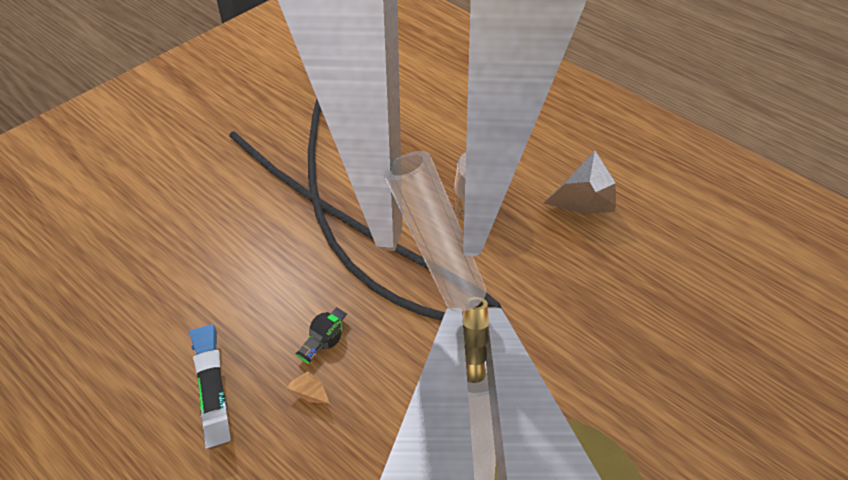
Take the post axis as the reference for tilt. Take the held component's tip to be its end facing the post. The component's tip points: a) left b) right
b
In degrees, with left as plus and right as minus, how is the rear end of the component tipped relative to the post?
+20°
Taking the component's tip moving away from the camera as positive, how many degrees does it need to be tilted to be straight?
-9°
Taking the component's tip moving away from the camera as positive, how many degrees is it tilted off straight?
9°
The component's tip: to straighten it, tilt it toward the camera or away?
Toward, by 9°.
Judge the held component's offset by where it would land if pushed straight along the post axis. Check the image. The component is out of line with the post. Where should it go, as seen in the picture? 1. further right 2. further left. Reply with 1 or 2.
1
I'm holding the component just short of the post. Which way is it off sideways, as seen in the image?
Left.
